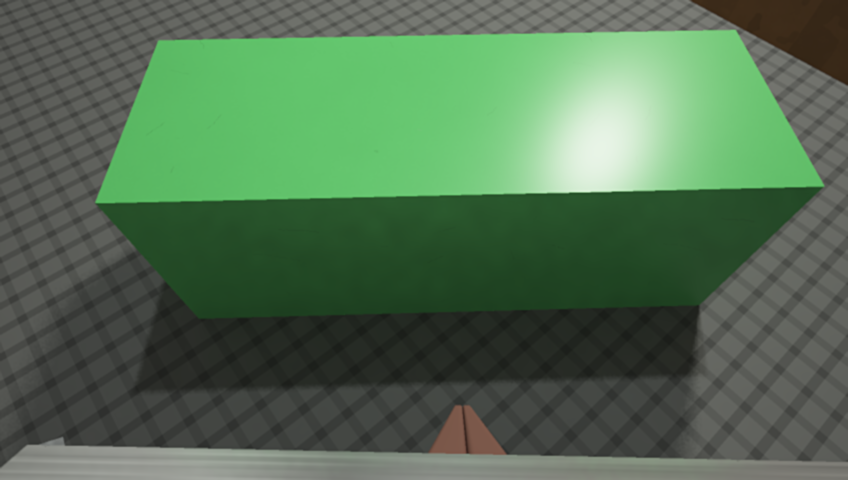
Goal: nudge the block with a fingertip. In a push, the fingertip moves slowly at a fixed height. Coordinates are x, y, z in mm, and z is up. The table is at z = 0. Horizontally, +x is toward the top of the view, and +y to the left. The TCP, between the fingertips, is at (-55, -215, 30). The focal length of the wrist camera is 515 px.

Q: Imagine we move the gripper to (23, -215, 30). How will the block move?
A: It slides along with almost no turn.

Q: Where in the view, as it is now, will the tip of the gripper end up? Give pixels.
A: (452, 190)

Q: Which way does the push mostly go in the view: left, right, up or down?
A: up

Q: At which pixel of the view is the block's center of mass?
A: (450, 183)

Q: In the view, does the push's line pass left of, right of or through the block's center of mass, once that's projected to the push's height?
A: Through it
